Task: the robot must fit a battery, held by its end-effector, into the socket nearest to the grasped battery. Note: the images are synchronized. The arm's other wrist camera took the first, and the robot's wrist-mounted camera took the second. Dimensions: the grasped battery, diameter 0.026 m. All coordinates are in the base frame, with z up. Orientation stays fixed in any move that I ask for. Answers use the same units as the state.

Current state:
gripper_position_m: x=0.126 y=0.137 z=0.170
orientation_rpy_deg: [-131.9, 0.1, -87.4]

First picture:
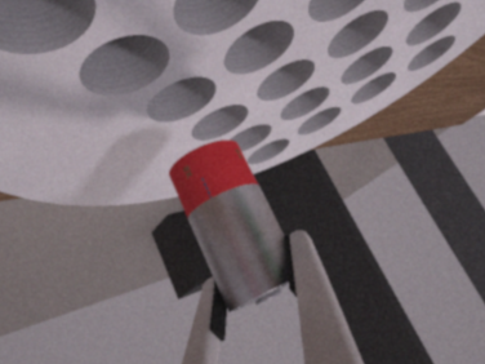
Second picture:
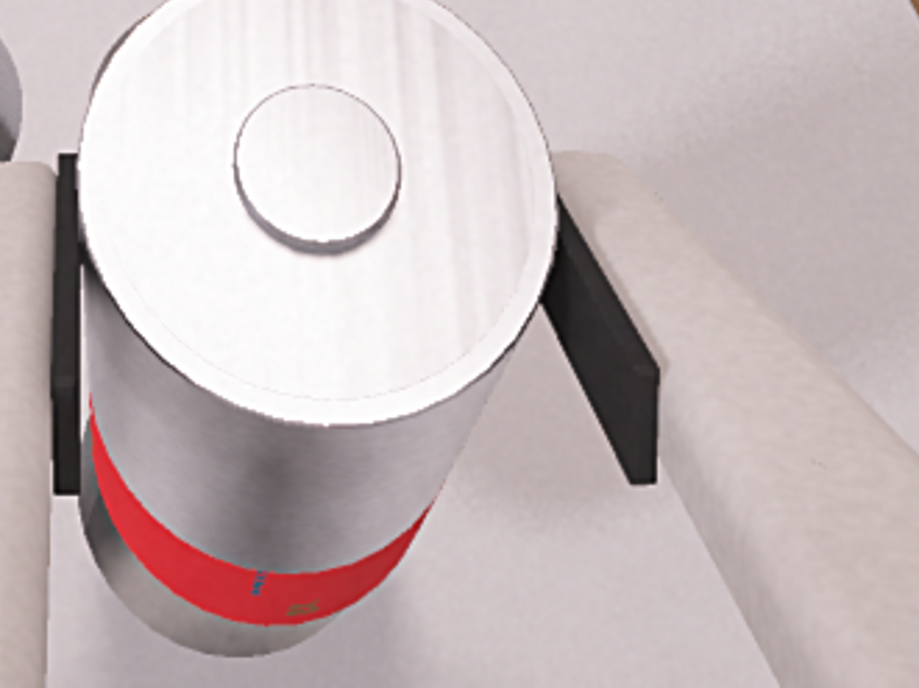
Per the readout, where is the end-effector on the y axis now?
0.137 m
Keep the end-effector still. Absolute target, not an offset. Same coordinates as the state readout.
x=0.126 y=0.137 z=0.170
